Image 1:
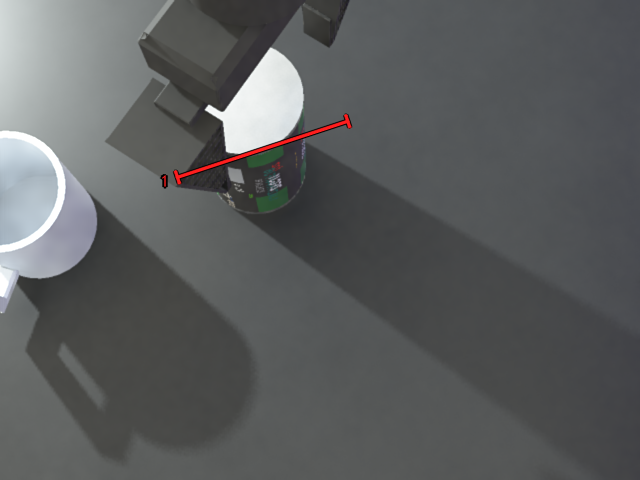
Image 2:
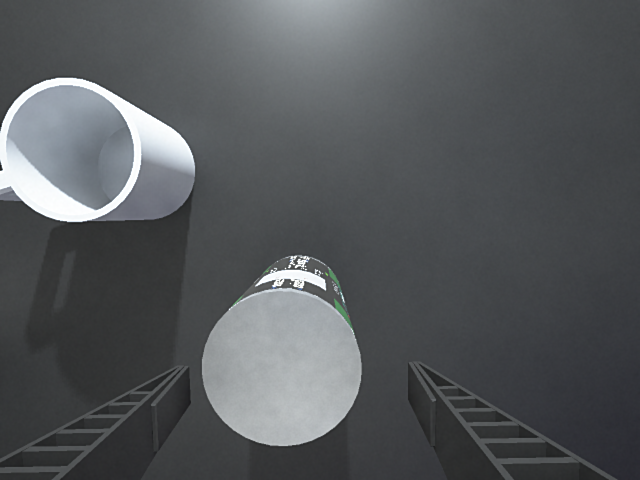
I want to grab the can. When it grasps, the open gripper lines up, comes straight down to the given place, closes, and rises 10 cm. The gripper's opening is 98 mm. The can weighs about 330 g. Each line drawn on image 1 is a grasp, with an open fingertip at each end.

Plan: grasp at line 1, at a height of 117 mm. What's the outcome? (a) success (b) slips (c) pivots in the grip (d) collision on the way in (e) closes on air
b
